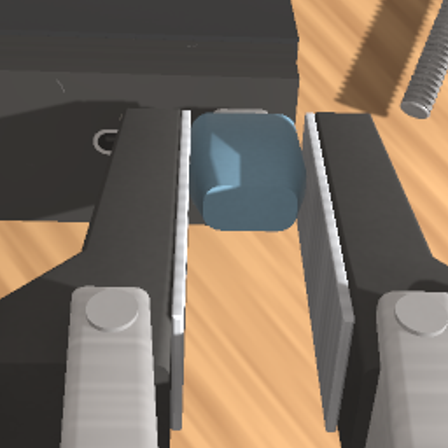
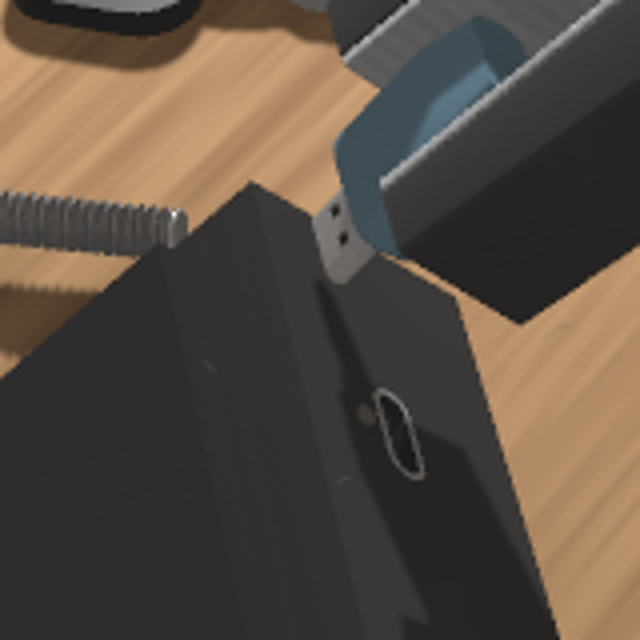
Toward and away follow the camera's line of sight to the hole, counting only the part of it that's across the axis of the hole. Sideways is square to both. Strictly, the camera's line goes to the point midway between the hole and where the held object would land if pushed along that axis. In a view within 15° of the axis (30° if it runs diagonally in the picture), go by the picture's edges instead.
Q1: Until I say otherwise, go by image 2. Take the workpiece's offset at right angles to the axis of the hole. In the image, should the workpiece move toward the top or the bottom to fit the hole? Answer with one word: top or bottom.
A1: bottom
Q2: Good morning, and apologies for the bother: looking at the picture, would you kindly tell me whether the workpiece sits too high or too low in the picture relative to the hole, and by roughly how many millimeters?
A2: Too high, by 16.6 mm
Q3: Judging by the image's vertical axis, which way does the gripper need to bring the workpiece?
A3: Down
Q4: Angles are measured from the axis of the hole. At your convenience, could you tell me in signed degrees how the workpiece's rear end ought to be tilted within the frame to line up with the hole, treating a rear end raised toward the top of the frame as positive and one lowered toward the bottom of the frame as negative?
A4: -5°
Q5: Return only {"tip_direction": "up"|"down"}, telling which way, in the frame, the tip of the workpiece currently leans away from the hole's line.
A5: {"tip_direction": "down"}
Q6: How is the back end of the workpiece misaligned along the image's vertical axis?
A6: Tilted up
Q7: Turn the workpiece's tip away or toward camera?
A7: toward
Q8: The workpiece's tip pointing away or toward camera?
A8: away
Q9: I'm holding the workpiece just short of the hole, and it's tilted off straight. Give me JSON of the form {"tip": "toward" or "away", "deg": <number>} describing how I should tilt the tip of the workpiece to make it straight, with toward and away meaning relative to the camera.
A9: {"tip": "toward", "deg": 5}
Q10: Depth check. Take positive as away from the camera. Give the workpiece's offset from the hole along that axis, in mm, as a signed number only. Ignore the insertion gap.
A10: +7.5
